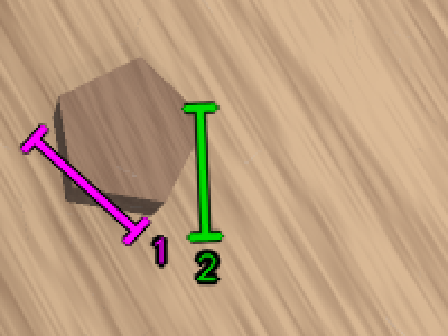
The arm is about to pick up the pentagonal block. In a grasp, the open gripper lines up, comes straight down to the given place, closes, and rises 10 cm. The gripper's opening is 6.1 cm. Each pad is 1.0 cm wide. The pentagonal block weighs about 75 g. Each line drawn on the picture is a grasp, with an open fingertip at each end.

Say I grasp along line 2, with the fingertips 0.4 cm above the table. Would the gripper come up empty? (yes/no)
yes
